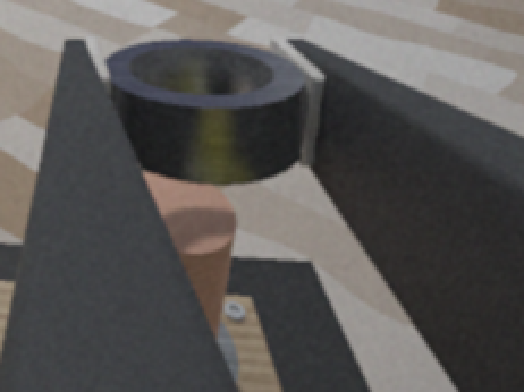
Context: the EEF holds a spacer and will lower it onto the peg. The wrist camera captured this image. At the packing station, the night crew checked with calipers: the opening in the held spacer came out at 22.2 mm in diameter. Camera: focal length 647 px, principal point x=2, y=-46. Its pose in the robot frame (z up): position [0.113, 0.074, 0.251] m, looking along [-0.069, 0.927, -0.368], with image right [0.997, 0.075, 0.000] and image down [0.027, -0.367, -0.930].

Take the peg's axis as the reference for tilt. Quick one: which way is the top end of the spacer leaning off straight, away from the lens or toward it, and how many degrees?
Away from the lens, 10°
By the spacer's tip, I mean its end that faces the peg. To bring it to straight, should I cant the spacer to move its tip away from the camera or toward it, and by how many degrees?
Tip away from the camera, 10°
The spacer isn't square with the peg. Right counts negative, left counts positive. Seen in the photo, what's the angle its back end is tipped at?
6°
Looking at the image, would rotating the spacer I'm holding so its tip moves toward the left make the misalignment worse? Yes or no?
No
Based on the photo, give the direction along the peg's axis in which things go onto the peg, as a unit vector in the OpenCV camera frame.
[0.00, 0.93, 0.37]
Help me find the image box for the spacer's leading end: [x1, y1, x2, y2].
[103, 99, 301, 186]
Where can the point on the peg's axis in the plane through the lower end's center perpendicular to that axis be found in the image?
x=189, y=111
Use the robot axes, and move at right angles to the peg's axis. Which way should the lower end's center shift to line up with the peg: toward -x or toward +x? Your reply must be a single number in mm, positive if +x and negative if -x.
-0.1
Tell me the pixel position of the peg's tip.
x=177, y=209
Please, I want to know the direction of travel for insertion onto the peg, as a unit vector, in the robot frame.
[0.00, 0.00, -1.00]
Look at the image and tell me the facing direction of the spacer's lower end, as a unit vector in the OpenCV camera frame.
[0.04, 0.98, 0.18]
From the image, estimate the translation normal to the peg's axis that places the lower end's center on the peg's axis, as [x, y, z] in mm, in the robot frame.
[-0.1, 6.9, 0.0]
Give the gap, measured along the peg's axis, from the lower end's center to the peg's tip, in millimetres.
21.4
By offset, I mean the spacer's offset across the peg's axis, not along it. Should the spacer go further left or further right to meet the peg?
left
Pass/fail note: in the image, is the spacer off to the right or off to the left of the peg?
Off to the right
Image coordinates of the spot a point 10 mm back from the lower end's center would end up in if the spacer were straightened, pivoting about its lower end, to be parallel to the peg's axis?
x=205, y=84
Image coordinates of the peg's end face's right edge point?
x=236, y=223
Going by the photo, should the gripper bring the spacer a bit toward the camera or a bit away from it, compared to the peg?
A bit away from the camera, 6.6 mm.
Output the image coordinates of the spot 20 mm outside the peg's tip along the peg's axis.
x=188, y=118
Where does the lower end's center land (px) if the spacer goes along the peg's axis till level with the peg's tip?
x=184, y=238
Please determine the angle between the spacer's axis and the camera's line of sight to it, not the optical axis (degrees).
64
